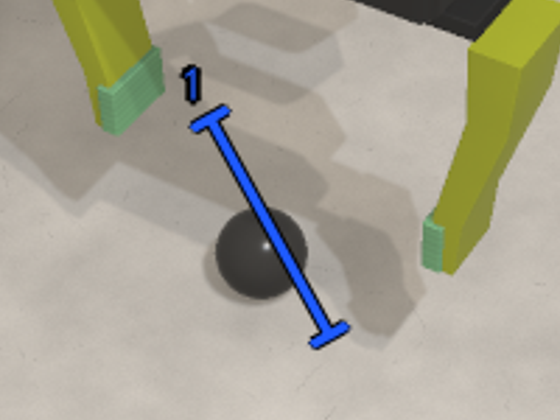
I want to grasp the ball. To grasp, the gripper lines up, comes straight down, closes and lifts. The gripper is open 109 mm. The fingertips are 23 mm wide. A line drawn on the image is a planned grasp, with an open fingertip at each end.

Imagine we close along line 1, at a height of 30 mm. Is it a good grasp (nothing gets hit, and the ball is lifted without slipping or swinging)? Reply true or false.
false
